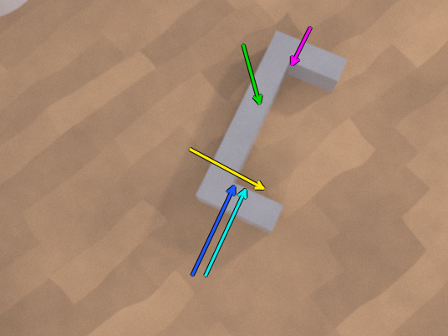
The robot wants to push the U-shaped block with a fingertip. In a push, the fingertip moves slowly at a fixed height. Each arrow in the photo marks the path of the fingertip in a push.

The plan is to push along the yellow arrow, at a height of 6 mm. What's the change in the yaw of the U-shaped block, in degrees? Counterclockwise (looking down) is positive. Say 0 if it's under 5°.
32
